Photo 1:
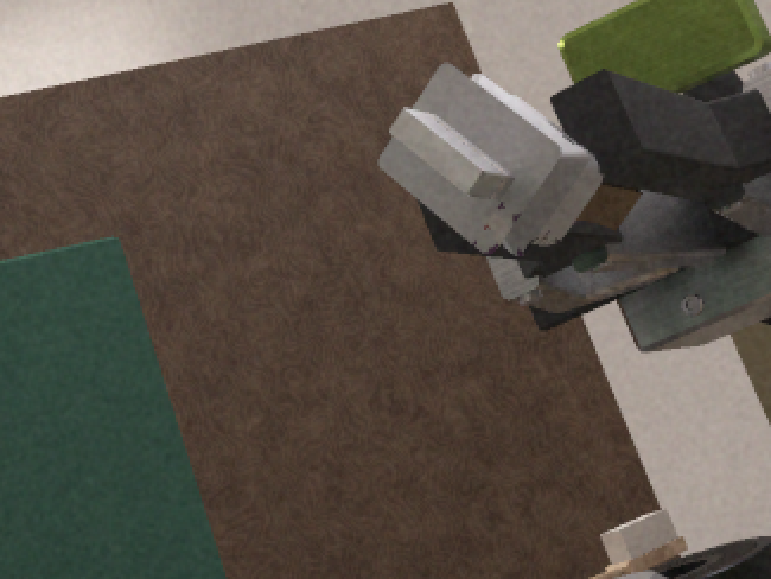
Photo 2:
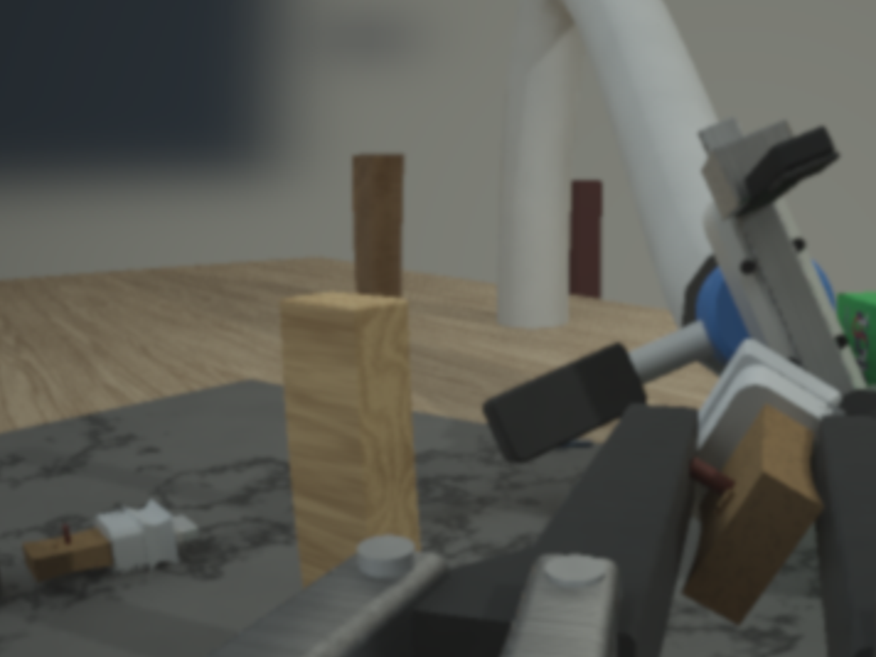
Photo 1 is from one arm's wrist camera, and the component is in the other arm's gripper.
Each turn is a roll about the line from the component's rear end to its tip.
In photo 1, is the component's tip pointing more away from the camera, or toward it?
Toward
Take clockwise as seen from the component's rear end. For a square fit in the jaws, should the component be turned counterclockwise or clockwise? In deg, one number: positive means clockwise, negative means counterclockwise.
-29
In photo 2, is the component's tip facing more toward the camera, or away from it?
Away
